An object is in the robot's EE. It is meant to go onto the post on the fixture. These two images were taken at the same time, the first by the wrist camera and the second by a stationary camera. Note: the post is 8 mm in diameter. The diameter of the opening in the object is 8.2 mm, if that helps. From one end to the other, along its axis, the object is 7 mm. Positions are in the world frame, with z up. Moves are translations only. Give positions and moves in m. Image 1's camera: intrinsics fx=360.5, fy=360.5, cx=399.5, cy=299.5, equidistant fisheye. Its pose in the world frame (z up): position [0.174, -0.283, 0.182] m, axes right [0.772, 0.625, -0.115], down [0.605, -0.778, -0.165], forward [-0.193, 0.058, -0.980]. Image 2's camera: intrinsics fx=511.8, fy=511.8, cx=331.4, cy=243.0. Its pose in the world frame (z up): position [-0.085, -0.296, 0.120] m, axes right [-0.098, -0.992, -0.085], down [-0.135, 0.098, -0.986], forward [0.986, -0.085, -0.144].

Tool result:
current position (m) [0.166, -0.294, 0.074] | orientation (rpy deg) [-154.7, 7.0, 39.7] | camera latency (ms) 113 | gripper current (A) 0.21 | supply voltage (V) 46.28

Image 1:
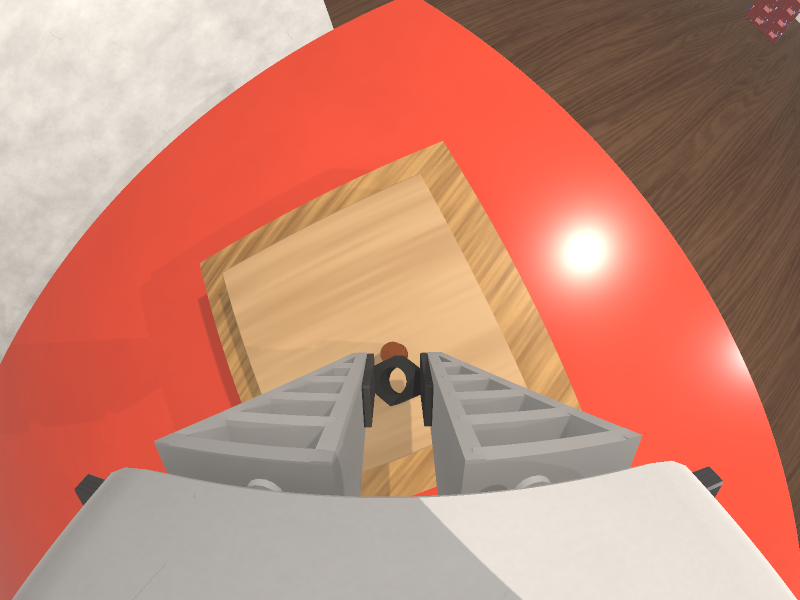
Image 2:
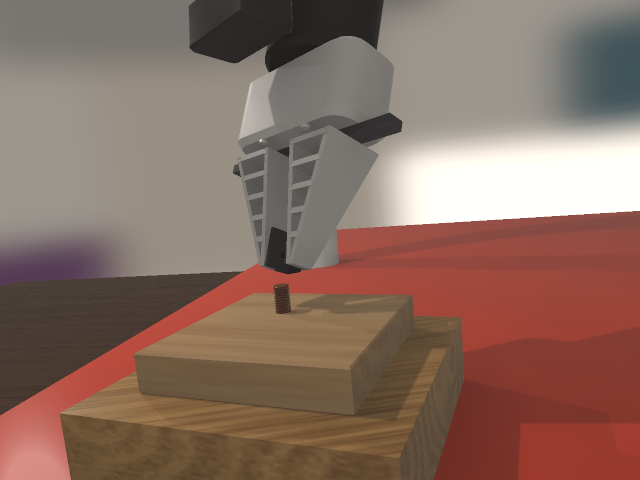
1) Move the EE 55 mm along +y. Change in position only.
[0.000, 0.055, 0.000]
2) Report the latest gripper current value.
0.21 A
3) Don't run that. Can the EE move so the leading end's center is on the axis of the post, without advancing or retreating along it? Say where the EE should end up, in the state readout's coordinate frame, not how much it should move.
[0.158, -0.290, 0.074]
